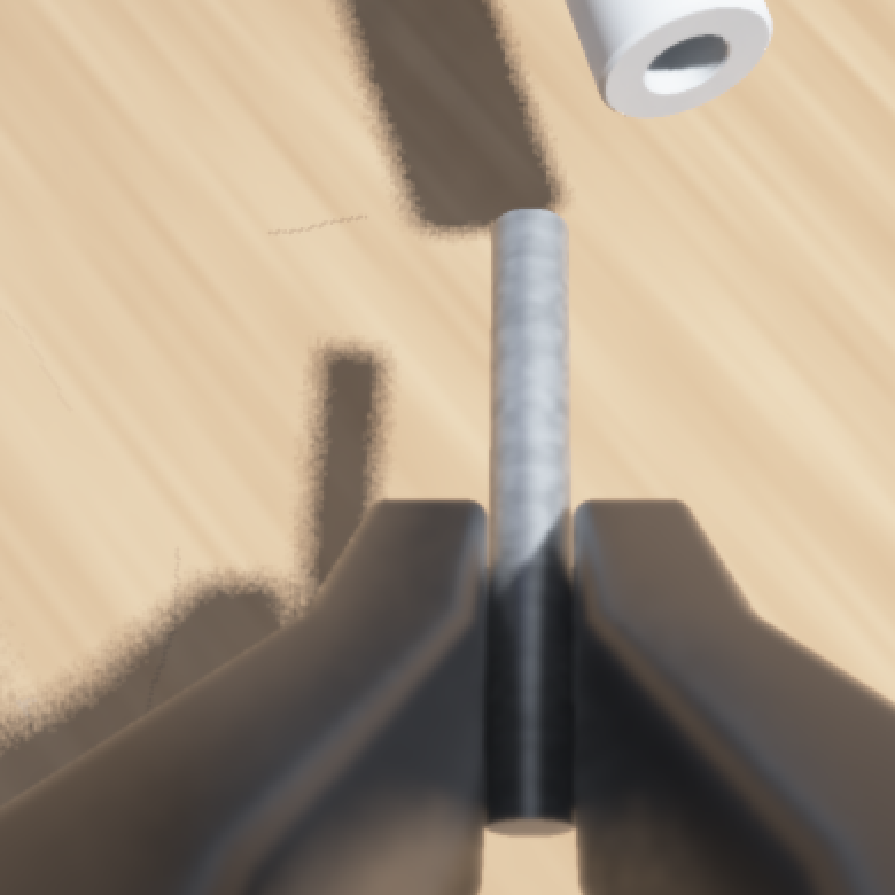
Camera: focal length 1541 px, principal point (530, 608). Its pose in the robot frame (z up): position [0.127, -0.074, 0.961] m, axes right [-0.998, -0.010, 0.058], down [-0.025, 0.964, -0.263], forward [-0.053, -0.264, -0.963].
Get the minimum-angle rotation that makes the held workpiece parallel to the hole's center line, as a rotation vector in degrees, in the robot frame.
[-4, -1, 18]
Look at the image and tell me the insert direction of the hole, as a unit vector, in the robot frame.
[0.31, -0.95, 0.00]
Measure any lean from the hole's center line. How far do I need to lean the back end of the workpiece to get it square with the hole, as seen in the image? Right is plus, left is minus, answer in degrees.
16°
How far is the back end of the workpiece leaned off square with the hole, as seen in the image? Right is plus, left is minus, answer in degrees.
-16°
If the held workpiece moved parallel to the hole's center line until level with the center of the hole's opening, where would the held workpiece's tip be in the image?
(486, 106)
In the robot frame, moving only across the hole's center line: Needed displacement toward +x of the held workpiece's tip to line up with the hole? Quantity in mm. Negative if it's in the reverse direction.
-15.1
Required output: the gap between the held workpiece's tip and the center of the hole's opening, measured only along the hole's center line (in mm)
10.5 mm
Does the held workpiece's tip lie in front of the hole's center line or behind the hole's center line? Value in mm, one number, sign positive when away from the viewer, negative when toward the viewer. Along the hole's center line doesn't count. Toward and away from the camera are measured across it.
-5.5
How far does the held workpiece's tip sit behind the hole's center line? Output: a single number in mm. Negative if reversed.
-5.5
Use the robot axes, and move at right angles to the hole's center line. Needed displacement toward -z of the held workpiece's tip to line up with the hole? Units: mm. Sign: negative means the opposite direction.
1.0
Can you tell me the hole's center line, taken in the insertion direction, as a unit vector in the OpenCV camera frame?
[-0.30, -0.92, 0.23]
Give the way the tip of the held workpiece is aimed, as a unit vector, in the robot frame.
[0.01, -1.00, -0.07]
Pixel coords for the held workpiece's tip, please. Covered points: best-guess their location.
(530, 230)
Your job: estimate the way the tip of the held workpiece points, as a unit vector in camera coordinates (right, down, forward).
[0.00, -0.94, 0.33]
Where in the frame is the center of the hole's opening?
(687, 64)
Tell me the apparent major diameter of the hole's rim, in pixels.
88 px
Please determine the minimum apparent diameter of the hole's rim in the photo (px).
44 px
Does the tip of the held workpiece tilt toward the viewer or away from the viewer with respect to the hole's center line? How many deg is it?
away, 9 degrees
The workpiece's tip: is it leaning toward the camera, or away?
away
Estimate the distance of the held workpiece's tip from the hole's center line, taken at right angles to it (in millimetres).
15.9 mm
